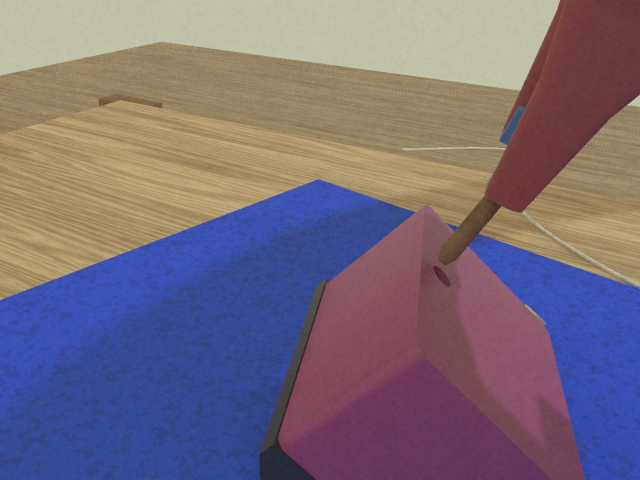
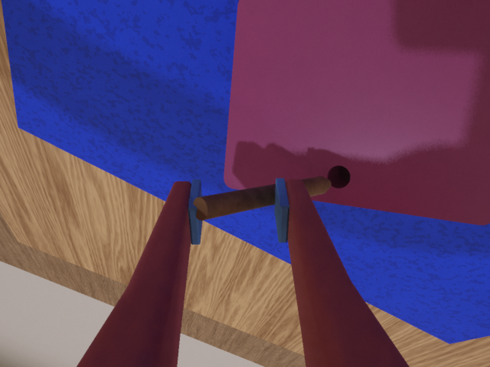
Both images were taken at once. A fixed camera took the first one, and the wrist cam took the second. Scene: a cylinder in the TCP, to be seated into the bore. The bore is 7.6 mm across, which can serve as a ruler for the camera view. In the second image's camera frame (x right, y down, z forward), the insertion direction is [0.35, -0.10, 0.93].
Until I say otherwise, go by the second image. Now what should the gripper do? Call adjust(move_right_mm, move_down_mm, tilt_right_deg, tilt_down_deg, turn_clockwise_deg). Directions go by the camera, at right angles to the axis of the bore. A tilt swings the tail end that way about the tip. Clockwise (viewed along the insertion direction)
adjust(3.3, -2.2, 25, -2, 0)
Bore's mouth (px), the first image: [442, 276]
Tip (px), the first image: [441, 262]
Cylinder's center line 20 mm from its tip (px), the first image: [484, 210]
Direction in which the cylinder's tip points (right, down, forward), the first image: [-0.64, 0.77, 0.02]
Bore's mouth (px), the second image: [338, 177]
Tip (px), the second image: [327, 183]
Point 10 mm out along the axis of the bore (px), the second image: [333, 179]
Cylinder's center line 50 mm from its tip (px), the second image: [209, 207]
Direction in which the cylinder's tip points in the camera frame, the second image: [0.71, -0.11, 0.69]
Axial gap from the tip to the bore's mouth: 2.0 mm
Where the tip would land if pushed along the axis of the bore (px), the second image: [328, 183]
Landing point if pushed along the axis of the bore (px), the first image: [436, 265]

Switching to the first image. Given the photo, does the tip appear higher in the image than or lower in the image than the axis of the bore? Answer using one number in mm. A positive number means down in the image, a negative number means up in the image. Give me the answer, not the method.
-3.5

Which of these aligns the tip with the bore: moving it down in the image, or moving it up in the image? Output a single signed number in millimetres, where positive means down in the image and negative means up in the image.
3.5
